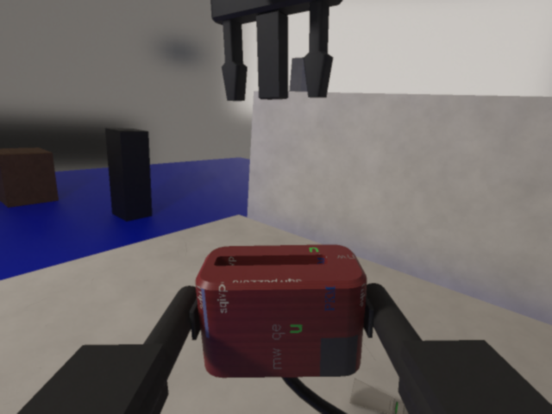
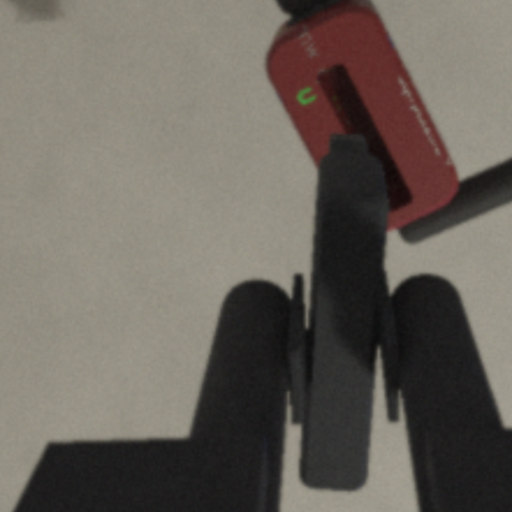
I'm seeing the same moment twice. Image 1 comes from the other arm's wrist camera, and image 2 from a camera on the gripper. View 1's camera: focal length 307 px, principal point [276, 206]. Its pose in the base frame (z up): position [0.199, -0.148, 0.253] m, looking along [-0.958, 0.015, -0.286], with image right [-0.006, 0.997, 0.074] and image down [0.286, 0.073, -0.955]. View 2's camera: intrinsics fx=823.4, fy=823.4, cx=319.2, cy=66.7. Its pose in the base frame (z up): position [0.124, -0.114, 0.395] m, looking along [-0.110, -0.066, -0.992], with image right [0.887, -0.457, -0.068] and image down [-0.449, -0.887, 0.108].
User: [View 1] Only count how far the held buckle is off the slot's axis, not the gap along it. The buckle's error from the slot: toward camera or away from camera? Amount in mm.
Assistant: Away from camera, 6 mm.
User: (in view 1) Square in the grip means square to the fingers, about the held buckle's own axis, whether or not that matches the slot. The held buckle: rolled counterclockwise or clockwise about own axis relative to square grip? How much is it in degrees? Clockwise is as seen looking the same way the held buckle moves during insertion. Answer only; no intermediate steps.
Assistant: Clockwise, 6°
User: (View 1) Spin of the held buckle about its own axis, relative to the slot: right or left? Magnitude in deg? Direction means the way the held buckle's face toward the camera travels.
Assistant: Left, 31°
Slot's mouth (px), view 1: [270, 260]
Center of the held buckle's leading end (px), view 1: [273, 99]
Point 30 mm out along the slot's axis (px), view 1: [268, 172]
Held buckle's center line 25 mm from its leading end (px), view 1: [272, 6]
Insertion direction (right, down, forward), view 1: [0.02, 0.96, 0.29]
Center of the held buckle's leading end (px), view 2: [341, 226]
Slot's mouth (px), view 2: [365, 138]
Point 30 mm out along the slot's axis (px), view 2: [371, 180]
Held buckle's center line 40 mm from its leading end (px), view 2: [342, 347]
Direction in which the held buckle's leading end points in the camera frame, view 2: [0.02, -0.18, 0.98]
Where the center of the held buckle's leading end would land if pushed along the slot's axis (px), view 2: [339, 142]
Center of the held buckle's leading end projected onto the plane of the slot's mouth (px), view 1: [276, 252]
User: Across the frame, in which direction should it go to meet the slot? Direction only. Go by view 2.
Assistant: right
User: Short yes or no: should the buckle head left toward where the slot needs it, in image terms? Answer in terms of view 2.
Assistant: No
